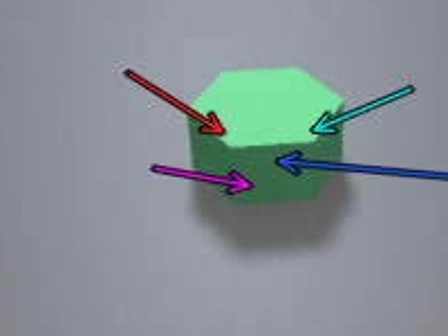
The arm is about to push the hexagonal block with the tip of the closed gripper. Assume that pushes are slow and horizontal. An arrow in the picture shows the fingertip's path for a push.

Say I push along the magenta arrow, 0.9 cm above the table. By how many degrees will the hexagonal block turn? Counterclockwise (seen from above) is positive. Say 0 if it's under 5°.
24
